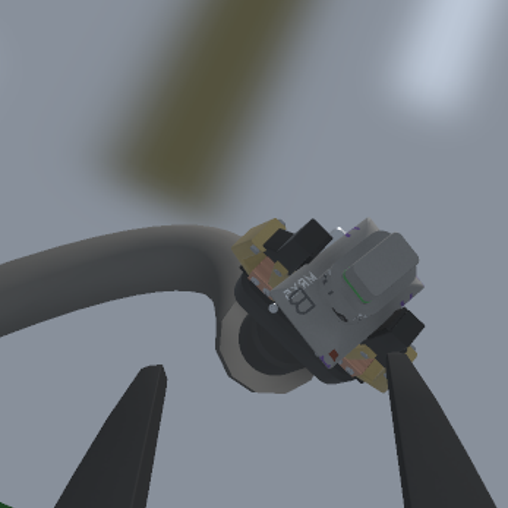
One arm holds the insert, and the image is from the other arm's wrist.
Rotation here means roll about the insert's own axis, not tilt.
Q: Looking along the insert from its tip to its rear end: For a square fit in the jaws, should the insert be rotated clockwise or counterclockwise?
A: Counterclockwise
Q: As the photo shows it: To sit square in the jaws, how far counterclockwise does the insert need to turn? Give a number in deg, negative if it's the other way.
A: 9
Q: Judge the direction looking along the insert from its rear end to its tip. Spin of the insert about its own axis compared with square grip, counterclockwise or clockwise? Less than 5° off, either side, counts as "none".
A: Counterclockwise
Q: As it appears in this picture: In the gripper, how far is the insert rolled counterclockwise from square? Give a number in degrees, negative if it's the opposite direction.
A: -9
